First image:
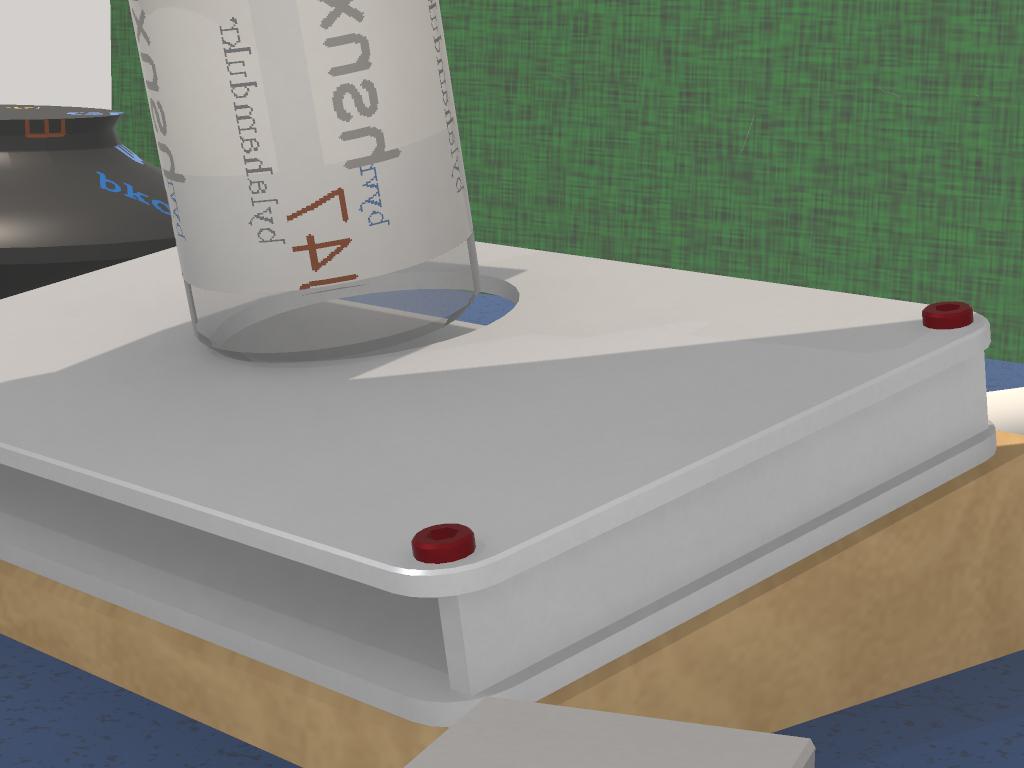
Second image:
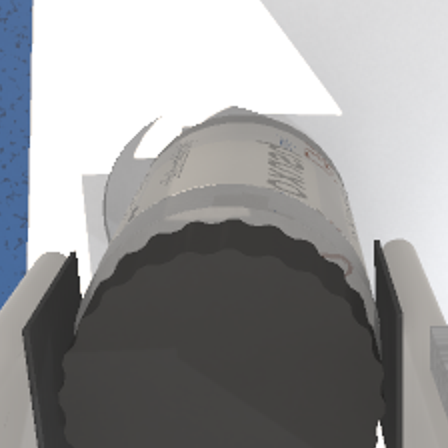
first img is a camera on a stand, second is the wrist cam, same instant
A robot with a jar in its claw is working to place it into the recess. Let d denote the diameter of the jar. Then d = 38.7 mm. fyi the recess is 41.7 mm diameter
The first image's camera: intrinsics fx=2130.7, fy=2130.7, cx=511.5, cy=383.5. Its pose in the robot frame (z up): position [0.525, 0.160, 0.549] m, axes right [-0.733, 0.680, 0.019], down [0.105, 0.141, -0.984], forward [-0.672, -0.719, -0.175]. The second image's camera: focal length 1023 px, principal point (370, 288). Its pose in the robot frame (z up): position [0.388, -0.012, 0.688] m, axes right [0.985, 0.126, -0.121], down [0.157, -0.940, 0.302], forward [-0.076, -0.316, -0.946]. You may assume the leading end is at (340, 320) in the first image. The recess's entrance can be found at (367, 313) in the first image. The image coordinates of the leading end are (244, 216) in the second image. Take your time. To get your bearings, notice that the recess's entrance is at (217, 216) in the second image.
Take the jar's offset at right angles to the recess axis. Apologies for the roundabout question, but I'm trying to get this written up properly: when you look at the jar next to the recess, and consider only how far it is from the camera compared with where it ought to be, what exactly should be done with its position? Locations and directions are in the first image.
Move it farther from the camera

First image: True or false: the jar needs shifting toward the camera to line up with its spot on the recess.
False

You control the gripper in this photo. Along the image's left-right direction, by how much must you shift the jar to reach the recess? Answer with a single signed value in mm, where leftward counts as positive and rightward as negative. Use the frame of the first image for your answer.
-3.7 mm

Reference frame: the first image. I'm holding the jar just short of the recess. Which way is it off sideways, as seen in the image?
Left.

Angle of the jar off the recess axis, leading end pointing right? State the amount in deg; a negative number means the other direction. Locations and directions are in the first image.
1
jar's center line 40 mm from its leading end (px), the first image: (288, 23)
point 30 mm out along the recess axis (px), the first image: (335, 95)
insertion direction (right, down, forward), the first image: [0.12, 0.95, 0.30]
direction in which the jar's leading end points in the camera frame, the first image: [0.14, 0.94, 0.30]
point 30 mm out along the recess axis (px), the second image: (203, 265)
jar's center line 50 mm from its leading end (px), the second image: (234, 314)
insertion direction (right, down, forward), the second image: [-0.07, -0.33, 0.94]
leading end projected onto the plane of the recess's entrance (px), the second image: (244, 216)
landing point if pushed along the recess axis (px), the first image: (340, 324)
